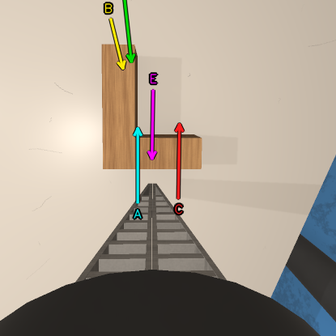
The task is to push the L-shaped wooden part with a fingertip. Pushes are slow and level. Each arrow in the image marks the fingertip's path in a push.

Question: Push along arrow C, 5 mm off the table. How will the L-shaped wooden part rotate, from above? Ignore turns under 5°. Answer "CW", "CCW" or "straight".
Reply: CCW
